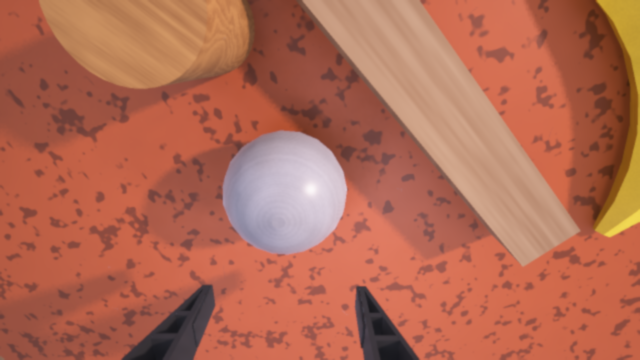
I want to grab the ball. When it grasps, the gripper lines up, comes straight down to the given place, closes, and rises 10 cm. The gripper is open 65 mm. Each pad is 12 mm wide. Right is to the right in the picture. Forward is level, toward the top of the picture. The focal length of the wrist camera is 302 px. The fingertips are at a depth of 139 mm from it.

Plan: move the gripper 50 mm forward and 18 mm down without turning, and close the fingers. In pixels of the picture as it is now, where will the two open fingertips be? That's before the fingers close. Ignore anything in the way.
(213, 180) and (356, 182)

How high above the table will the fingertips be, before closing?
35 mm

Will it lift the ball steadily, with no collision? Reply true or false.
true
